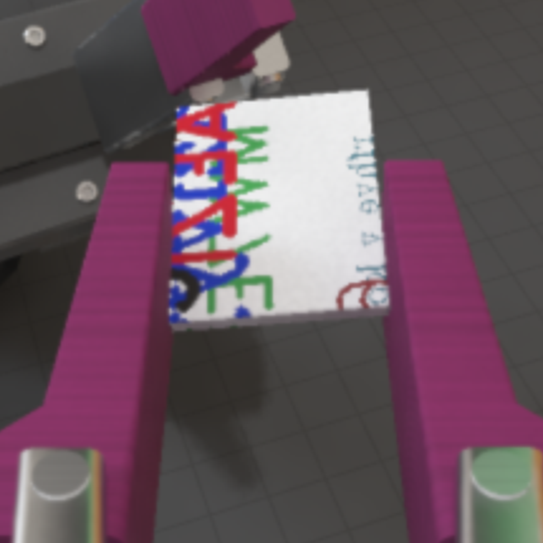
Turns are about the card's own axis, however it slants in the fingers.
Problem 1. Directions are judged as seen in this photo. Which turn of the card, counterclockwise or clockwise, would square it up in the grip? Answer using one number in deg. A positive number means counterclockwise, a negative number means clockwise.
-6
